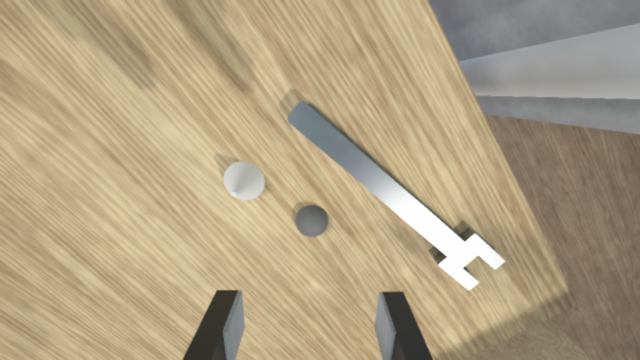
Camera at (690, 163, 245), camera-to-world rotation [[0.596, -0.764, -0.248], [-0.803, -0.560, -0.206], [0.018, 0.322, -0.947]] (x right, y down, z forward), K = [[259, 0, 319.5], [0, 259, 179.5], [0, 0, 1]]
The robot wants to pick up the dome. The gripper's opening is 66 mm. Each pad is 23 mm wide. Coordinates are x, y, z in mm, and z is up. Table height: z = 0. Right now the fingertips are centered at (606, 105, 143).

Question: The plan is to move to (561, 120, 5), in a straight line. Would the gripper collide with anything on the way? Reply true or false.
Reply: true

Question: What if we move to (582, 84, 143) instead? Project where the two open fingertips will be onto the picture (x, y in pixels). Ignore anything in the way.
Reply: (253, 355) and (376, 355)

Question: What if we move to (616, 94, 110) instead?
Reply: (281, 262) and (387, 263)

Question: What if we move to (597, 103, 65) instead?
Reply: (264, 238) and (347, 240)

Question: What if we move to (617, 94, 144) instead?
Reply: (273, 304) and (406, 305)

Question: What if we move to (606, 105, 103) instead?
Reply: (260, 258) and (362, 259)

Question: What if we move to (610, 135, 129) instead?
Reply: (204, 255) and (330, 257)

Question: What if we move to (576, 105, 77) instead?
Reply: (245, 266) and (331, 267)

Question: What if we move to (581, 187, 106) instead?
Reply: (118, 222) and (230, 224)
